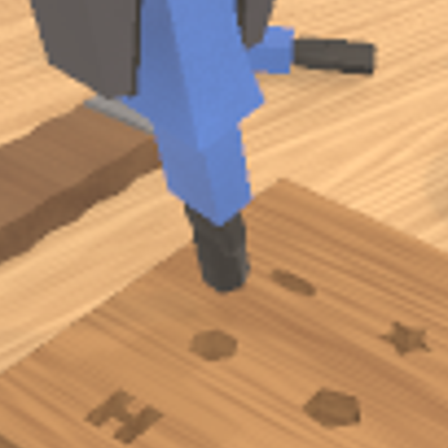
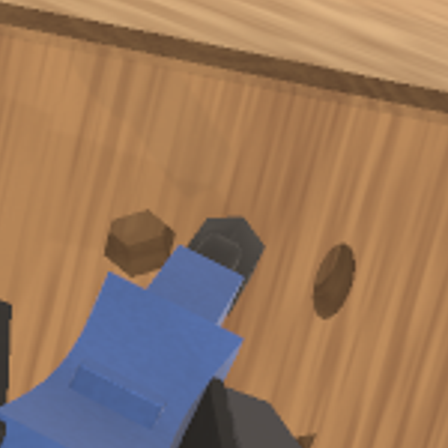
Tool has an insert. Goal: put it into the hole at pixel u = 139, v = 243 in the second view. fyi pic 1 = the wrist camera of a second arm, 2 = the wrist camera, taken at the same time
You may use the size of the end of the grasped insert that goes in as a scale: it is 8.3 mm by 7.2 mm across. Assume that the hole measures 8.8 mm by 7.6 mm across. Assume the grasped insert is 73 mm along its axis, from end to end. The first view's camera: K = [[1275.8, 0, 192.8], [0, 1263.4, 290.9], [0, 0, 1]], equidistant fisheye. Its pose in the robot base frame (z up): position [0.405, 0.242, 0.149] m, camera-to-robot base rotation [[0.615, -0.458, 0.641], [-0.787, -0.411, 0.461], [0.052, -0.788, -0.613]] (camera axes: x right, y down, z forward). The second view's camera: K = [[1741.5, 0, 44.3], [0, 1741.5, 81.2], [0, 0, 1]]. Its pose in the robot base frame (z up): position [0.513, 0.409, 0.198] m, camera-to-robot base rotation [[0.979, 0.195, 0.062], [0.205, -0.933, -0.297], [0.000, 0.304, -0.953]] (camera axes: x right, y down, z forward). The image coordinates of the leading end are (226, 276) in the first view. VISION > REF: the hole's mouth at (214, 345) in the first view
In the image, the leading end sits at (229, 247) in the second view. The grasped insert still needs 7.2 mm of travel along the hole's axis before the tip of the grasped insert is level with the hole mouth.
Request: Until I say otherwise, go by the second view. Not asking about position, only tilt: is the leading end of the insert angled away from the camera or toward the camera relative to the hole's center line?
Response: Away
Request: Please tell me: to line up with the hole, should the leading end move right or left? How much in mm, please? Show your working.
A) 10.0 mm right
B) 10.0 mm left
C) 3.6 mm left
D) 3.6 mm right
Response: Leading end at (229, 247), hole at (139, 243)
Gap along the axis ≈ 7.2 mm
Pushed straight in, it lands at (223, 222)
Its miss has a component of 86.1 px right
Scale that way ≈ 8.63 px/mm
Offset = 86.1 / 8.63 = 10.0 mm
Final answer: B
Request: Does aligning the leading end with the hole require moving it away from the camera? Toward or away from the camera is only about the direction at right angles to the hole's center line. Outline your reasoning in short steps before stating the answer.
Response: The second view: leading end at (229, 247), hole at (139, 243)
The first view: leading end at (226, 276), hole at (214, 345)
Let g be the gap along the axis, d the offset away from the second view's camera, and s the offset to the right in the second view
s ≈ 10.0 mm
In the second view it looks 1.6 mm out along the axis: 0.39 g + 0.92 d - 0.06 s = 1.6
In the first view it looks 11.9 mm out along the axis: 0.76 g - 0.12 d + 0.63 s = 11.9
Solving: g = 7.3 mm, d = -0.7 mm
Final answer: Yes
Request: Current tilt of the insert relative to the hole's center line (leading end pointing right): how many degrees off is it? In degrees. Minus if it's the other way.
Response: 16
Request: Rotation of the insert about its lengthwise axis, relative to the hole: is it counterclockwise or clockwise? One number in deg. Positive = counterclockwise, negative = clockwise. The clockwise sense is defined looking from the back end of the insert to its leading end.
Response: -9
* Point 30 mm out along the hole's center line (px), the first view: (226, 197)
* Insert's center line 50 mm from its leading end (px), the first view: (181, 58)
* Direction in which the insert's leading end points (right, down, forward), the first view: [0.15, 0.61, 0.77]
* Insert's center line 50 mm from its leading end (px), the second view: (113, 426)
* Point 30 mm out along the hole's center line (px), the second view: (155, 361)
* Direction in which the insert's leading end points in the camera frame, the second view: [0.30, -0.22, 0.93]
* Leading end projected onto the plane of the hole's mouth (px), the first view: (224, 309)
